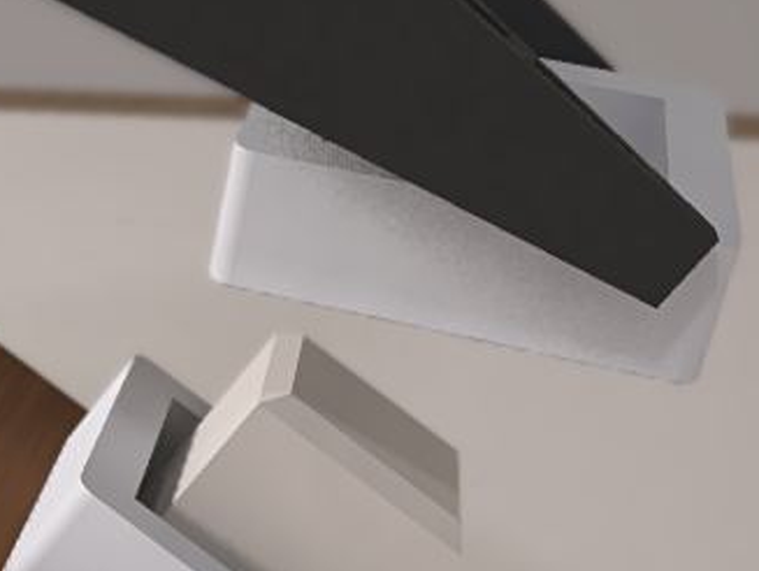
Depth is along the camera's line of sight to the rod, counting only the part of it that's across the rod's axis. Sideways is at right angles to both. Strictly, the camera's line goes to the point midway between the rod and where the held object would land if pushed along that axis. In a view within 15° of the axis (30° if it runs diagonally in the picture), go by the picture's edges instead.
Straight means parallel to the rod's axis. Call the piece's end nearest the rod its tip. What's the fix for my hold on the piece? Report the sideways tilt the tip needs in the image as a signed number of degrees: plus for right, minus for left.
-24°

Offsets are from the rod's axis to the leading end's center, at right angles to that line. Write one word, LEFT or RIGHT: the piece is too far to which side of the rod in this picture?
LEFT

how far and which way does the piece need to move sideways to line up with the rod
5.0 mm right

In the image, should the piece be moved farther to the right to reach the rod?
Yes

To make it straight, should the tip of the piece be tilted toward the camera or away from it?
The tip should be tilted 13° toward the camera.
